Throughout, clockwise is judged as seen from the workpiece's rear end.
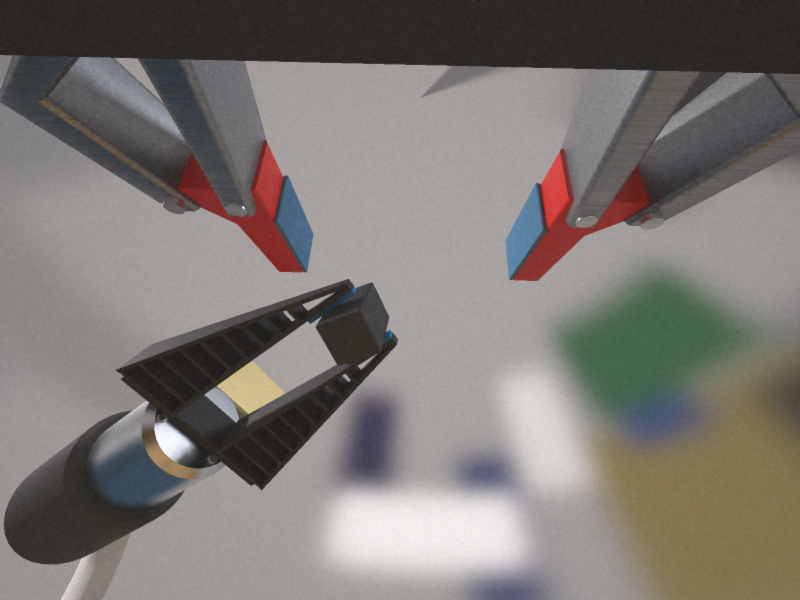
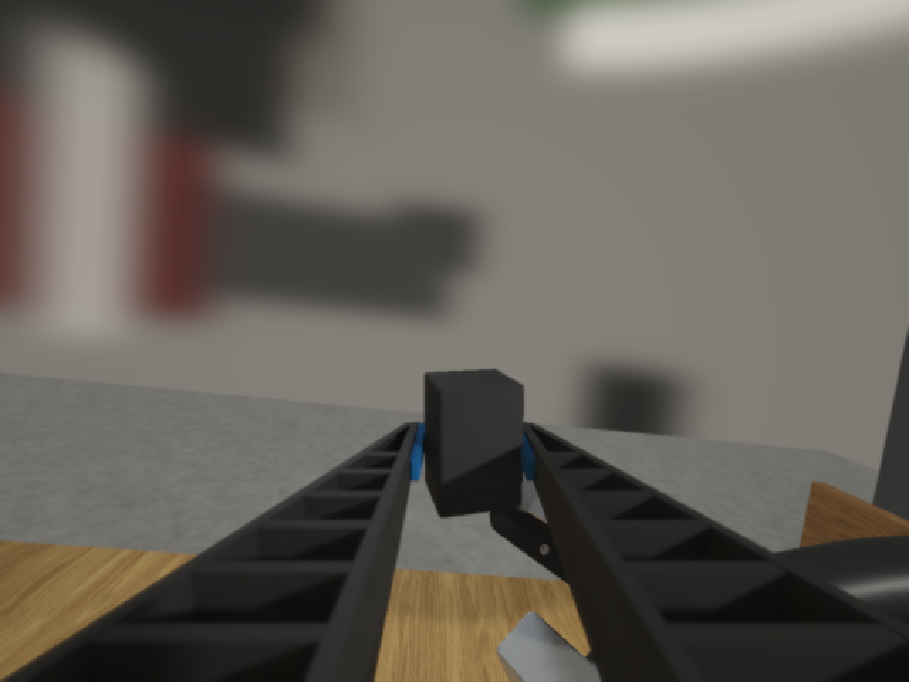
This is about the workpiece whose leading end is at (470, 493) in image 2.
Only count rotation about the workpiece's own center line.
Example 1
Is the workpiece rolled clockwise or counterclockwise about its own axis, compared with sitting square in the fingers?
counterclockwise
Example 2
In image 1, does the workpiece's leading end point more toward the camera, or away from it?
toward
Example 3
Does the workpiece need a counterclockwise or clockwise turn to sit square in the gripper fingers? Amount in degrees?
clockwise, 14°
